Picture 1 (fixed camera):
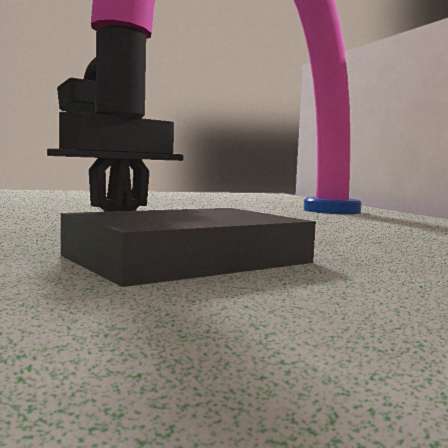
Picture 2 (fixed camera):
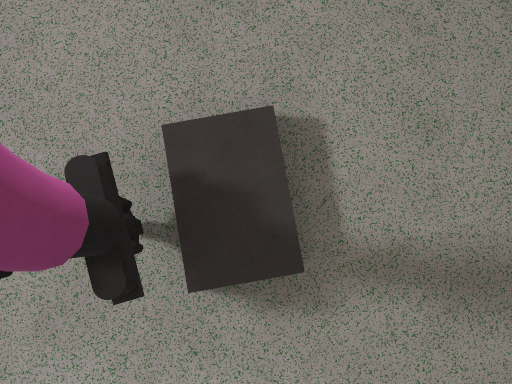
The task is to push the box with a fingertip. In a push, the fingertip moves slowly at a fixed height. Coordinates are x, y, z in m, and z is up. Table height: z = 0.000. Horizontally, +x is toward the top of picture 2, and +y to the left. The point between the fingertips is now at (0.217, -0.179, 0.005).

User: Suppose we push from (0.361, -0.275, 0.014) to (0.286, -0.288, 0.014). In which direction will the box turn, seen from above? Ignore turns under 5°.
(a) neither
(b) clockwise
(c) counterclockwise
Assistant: b
